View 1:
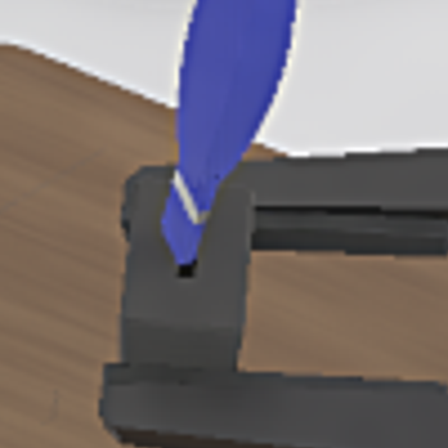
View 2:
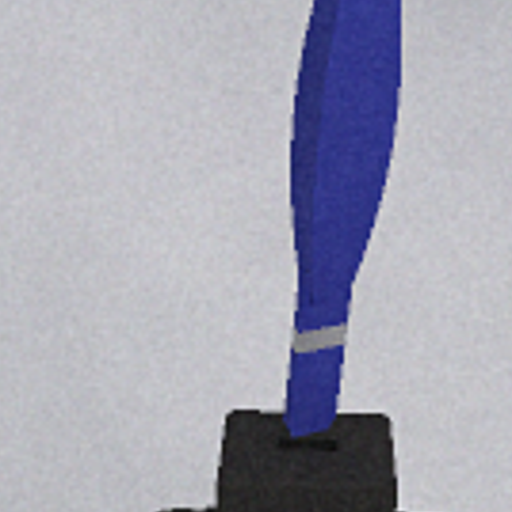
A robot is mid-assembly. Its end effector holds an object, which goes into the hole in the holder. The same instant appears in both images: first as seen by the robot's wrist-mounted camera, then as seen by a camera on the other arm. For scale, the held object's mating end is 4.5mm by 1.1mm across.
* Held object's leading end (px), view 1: (175, 247)
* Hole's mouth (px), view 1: (188, 252)
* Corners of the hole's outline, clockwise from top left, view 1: (182, 226), (199, 227), (194, 278), (177, 276)
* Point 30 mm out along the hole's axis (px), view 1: (205, 81)
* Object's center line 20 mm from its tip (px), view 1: (212, 126)
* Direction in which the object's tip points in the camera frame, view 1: [-0.10, 0.51, 0.85]
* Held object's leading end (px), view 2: (308, 430)
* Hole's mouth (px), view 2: (307, 444)
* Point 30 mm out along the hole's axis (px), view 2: (314, 100)
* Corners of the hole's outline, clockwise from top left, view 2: (278, 438), (337, 440), (337, 450), (277, 449)
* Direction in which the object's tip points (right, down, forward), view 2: [-0.10, 0.96, 0.26]
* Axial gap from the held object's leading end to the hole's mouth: 0.6 mm
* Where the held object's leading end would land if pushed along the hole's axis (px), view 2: (308, 436)
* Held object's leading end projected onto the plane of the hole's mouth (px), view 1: (175, 250)
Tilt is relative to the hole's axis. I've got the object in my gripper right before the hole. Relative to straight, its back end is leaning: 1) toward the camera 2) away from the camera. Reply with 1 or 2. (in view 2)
1
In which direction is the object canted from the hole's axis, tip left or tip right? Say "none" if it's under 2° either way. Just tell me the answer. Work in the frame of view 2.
Left
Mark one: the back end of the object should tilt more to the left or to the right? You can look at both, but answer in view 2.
left
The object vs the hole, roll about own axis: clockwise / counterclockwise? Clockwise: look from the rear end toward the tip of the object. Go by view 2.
Counterclockwise
